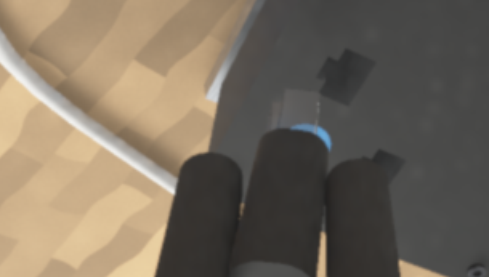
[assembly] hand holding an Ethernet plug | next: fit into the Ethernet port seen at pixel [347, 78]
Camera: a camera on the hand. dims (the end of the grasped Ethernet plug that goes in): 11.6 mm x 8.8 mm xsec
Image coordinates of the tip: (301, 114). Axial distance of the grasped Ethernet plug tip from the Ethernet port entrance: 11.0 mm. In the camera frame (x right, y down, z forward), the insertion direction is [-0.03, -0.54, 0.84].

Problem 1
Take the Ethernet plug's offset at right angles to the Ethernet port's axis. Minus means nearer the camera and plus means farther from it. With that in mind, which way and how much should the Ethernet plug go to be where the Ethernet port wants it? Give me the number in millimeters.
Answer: -1 mm
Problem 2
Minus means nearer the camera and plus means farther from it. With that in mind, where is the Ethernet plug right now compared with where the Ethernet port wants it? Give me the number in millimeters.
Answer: +1 mm
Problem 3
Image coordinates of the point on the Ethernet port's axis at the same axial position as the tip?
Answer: (349, 108)
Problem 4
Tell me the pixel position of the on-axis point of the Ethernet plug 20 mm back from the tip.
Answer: (289, 182)
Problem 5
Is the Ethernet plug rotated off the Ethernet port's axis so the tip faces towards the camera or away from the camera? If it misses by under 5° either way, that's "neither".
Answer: neither
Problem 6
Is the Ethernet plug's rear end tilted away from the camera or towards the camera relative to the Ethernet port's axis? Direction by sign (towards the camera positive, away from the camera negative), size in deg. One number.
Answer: 0
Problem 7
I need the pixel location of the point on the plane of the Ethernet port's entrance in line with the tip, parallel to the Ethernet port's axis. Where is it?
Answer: (301, 83)
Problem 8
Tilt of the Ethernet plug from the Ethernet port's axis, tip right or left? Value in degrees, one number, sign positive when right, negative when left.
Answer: 5
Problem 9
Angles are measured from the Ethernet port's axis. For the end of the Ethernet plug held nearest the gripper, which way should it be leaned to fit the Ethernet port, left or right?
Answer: right
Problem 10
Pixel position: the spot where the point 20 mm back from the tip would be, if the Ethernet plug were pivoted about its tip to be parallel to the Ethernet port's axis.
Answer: (299, 182)
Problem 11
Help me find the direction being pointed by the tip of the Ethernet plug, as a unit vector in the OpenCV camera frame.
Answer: [0.05, -0.54, 0.84]
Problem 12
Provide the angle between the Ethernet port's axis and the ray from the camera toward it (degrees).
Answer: 32°
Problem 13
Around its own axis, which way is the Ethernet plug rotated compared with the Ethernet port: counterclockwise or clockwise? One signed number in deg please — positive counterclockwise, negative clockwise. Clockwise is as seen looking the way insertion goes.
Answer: 23
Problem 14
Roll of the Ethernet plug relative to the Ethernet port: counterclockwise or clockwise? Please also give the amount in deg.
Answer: Counterclockwise, 23°
